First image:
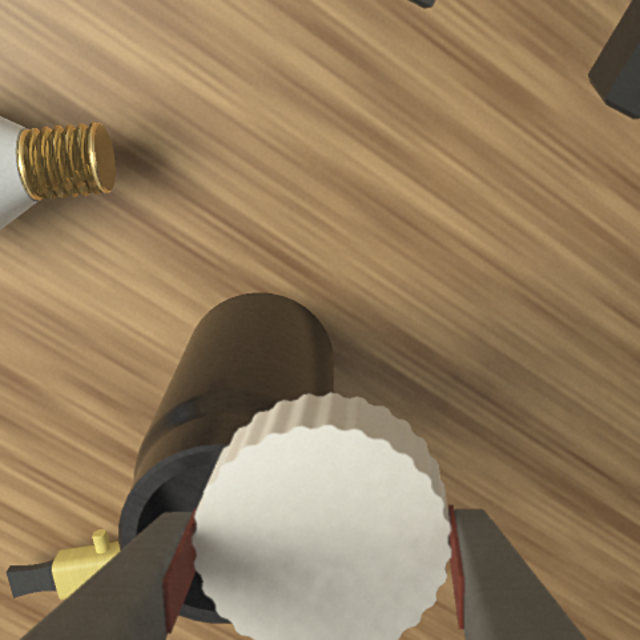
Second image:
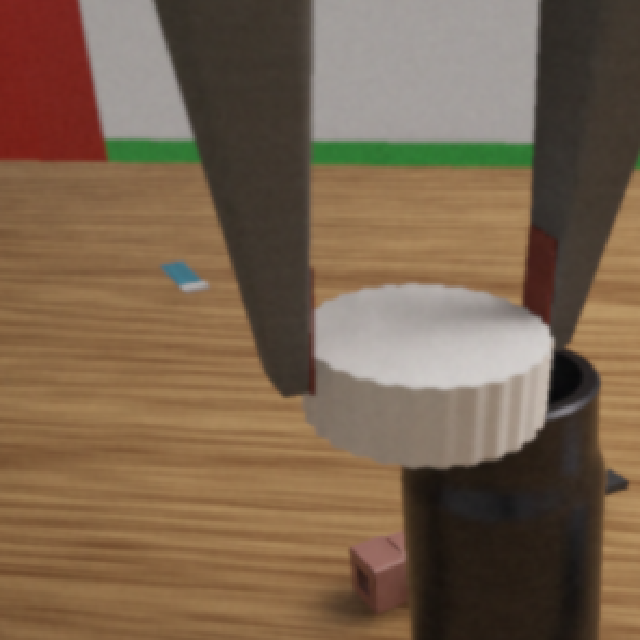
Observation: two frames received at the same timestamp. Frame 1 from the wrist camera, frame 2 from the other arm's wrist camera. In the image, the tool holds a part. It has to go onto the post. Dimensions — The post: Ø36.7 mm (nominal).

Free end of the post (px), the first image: (222, 539)
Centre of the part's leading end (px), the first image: (328, 504)
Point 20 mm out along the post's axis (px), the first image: (205, 614)
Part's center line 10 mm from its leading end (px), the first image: (323, 534)
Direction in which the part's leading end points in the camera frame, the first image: [-0.01, -0.21, 0.98]
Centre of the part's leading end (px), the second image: (424, 404)
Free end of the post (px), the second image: (501, 374)
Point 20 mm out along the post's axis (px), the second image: (500, 272)
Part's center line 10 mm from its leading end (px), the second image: (426, 351)
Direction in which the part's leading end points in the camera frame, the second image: [-0.06, 0.89, 0.45]
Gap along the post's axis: 2 mm
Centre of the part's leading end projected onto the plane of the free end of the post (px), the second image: (424, 413)
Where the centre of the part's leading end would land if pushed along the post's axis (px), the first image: (328, 498)

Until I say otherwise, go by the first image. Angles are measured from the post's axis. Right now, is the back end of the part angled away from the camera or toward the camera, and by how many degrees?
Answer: Toward the camera, 2.9 degrees

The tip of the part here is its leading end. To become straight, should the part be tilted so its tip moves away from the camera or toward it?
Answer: It should be tilted so its tip moves toward the camera.

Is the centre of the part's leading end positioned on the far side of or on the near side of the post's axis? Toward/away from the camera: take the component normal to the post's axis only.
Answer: Near side

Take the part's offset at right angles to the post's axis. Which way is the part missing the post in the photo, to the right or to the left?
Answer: It's missing it to the right.

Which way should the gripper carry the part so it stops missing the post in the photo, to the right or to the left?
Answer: It should carry it to the left.

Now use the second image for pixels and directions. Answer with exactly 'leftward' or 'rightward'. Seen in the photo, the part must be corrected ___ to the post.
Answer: rightward

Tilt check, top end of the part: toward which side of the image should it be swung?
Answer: Left

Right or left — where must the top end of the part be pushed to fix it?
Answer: It must be pushed to the left.
